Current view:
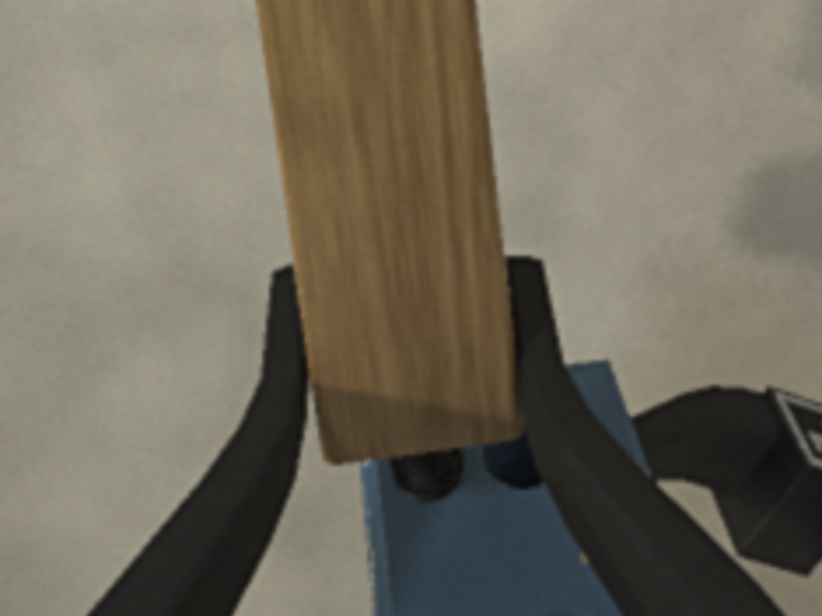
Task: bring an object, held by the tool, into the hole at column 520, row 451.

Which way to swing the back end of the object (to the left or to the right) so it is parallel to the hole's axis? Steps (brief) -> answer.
Tip at [428, 468]
50 mm back along its center line: [391, 182]
If it were straight, that would be at [422, 165]
The difference has a component of 29.8 px to the left
At about 8.49 px/mm, that's 29.8 / 8.49 = 3.5 mm
Its back end leans asin(3.5 / 50) = 4° that way, so its tip points to the right
So: right
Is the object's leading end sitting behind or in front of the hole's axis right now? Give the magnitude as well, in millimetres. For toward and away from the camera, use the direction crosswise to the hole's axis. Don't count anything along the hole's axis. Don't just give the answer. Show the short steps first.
Tip at [428, 468], hole at [520, 451]
Gap along the axis ≈ 0.6 mm
Pushed straight in, it lands at [428, 471]
Its miss has a component of 24.9 px toward the viewer
Scale that way ≈ 6.66 px/mm
Offset = 24.9 / 6.66 = 3.7 mm
So: in front, 3.7 mm
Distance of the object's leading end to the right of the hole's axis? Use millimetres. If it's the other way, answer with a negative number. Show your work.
Tip at [428, 468], hole at [520, 451]
Gap along the axis ≈ 0.6 mm
Pushed straight in, it lands at [428, 471]
Its miss has a component of 92.1 px to the left
Scale that way ≈ 7.35 px/mm
Offset = 92.1 / 7.35 = 12.5 mm
So: -12.5
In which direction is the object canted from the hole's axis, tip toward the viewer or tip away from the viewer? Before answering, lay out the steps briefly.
If it were straight, the object would be seen about 38° from end-on
It's seen about 35° from end-on
Its back end leans 38 - 35 = 3° toward the viewer, so its tip points away from the viewer
So: away
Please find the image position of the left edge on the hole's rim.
[481, 449]
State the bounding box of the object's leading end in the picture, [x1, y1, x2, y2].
[392, 436, 463, 503]
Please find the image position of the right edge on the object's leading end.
[463, 468]
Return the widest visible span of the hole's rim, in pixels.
78 px
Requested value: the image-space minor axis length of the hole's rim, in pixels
67 px
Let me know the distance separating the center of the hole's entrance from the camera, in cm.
17.4 cm
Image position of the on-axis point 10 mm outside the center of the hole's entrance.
[521, 396]
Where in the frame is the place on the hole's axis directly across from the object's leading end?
[520, 448]
